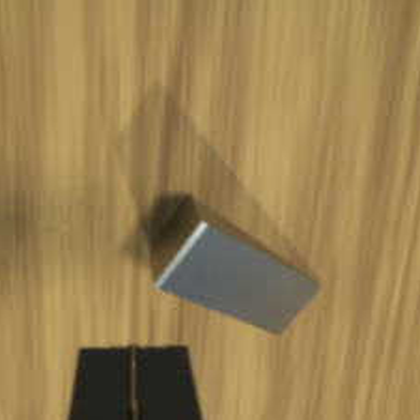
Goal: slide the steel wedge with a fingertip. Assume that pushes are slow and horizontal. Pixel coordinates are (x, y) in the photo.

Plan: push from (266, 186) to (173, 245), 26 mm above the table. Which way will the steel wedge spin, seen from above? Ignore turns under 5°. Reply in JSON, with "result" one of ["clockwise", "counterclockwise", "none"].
{"result": "counterclockwise"}
